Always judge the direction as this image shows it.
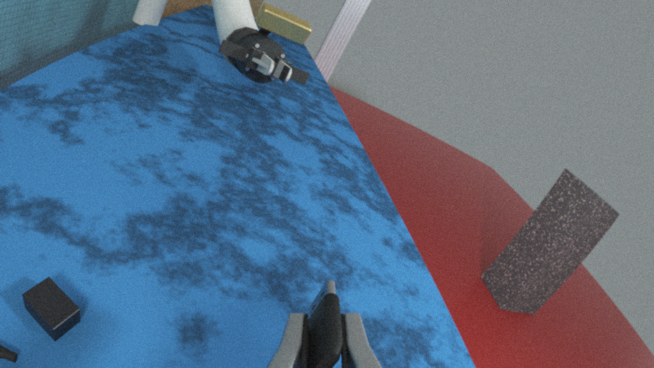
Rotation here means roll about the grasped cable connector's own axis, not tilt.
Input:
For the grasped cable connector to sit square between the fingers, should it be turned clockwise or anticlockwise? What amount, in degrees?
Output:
28 deg anticlockwise

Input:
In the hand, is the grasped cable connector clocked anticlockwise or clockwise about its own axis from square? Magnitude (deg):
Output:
28 deg clockwise
